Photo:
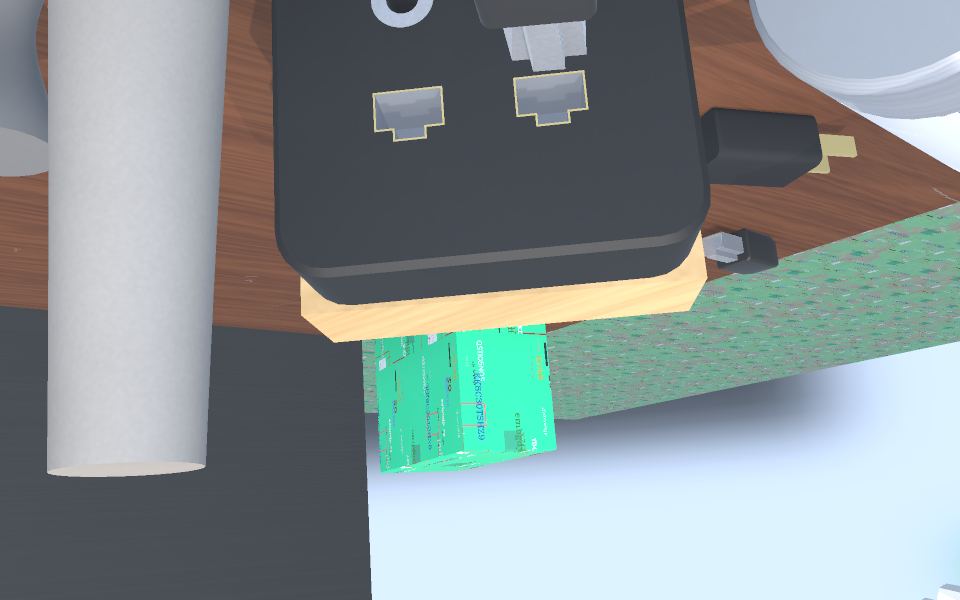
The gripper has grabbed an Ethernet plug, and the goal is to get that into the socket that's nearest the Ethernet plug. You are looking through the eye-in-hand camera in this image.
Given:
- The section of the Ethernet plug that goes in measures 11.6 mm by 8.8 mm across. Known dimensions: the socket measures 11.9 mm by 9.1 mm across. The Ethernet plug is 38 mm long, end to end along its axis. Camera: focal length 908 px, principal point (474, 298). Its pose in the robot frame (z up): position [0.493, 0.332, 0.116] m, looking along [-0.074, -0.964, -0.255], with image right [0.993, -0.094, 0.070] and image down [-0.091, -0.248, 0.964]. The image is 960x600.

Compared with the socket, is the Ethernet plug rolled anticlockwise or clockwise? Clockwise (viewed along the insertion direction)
clockwise
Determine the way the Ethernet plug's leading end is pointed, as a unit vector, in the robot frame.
[0.08, -1.00, 0.02]
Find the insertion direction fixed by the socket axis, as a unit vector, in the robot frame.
[0.00, -1.00, 0.00]
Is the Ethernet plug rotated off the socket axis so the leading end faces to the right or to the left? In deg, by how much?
right, 4.9 degrees
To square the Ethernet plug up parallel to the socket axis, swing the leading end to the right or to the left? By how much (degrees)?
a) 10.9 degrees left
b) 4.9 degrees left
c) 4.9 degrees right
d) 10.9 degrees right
b
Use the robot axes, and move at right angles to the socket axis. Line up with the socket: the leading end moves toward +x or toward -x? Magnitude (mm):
0 mm
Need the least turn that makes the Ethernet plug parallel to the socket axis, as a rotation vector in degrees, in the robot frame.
[1, 0, -5]
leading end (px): (548, 39)
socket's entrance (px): (550, 93)
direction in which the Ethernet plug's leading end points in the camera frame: [0.18, 0.26, 0.95]
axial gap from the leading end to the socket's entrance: 18 mm
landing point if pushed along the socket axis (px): (550, 94)
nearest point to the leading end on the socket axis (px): (548, 39)
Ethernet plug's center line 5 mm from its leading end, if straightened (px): (548, 22)
